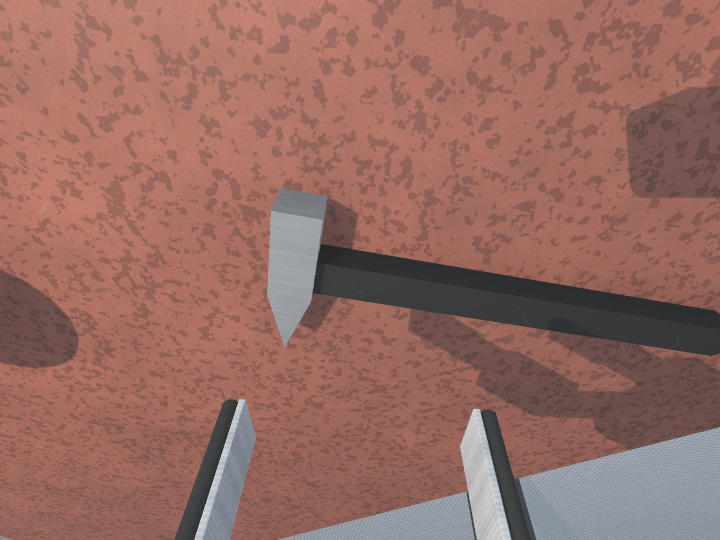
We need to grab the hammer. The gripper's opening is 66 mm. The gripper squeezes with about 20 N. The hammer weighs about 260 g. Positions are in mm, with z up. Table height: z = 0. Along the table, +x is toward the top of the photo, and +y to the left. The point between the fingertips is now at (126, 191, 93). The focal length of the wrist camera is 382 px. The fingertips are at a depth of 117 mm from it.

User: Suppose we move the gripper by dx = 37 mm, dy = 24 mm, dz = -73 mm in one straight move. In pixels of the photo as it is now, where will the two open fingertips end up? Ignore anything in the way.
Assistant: (222, 198) and (386, 204)

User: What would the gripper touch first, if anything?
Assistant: Nothing

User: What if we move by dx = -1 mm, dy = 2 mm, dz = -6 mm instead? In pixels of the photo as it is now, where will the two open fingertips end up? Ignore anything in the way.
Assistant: (250, 403) and (455, 411)

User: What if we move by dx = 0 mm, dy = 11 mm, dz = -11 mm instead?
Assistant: (226, 388) and (426, 396)

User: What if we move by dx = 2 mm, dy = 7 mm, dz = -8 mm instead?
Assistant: (234, 392) and (440, 400)

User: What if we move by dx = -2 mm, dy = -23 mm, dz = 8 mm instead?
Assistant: (322, 449) and (548, 459)
